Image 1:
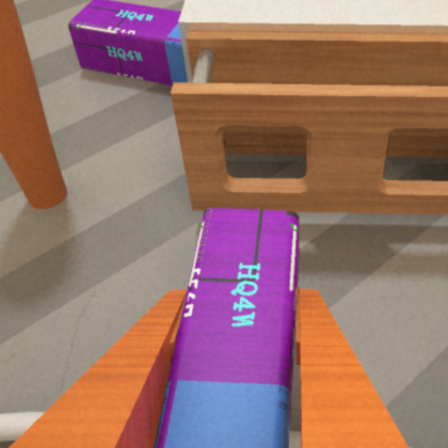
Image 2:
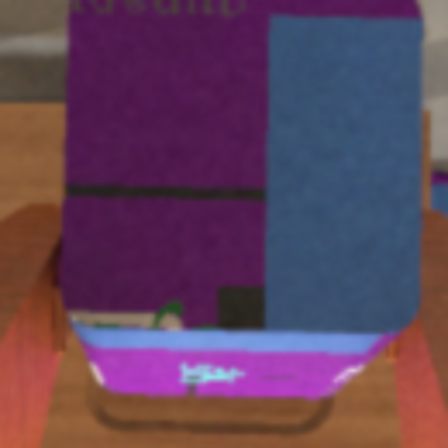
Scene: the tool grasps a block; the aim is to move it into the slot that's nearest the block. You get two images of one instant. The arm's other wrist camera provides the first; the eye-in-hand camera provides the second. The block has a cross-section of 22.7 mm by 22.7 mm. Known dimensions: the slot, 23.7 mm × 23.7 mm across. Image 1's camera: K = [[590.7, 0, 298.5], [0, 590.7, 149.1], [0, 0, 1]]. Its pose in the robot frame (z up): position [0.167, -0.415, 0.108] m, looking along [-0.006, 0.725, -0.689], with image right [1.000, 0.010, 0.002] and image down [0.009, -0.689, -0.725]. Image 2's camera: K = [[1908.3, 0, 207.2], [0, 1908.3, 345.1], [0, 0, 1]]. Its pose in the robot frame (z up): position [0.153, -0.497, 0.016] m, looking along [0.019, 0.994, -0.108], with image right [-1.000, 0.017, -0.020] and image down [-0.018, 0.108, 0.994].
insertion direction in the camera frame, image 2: [0.01, 0.11, 0.99]
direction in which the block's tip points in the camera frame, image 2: [-0.02, 0.10, 0.99]
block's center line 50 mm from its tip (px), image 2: (241, 165)
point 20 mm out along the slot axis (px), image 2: (210, 282)
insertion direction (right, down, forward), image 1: [0.02, -0.69, 0.72]
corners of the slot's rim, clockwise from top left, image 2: (102, 197), (324, 201), (321, 423), (96, 418)
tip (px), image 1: (253, 239)
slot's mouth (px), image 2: (211, 309)
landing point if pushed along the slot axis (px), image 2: (221, 309)
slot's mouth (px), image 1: (264, 161)
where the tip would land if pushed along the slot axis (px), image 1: (260, 160)
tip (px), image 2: (221, 271)
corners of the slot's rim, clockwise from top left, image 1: (218, 128), (307, 130), (306, 190), (226, 188)

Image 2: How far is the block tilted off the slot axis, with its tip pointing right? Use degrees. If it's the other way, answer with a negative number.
-1
